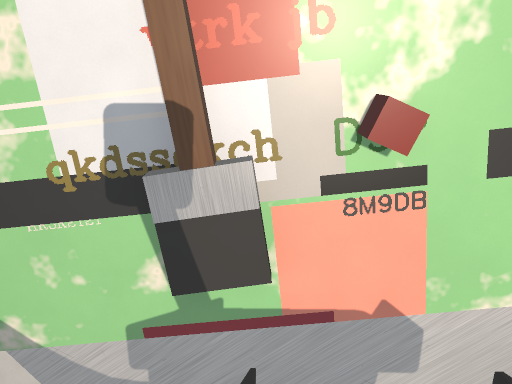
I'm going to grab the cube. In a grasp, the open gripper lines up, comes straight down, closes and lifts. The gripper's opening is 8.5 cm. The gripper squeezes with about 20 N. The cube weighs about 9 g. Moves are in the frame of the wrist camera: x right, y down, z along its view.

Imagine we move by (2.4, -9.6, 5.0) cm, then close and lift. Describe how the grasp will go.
It's held firmly, and lifts cleanly.

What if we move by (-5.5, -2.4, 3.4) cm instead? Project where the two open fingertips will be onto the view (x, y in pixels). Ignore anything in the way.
(132, 290) and (322, 292)
